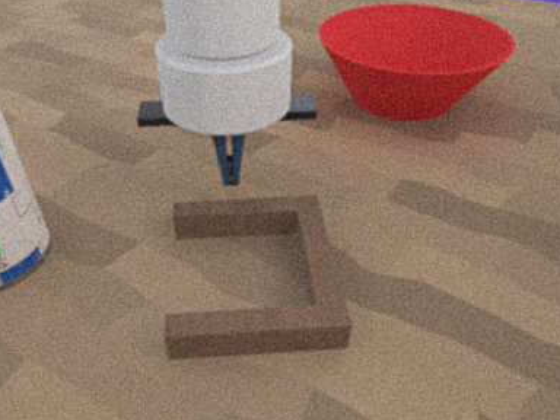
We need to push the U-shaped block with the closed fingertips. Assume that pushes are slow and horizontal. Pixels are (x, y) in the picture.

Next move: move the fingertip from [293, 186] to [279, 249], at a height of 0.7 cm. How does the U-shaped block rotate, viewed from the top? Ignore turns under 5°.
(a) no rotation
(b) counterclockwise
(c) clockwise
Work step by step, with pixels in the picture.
In the picture, it goes mostly down.
The center of mass is at [271, 266].
The push's line passes through the center of mass.
Pushing down, through the center of mass, slides it with almost no turn.
Answer: a
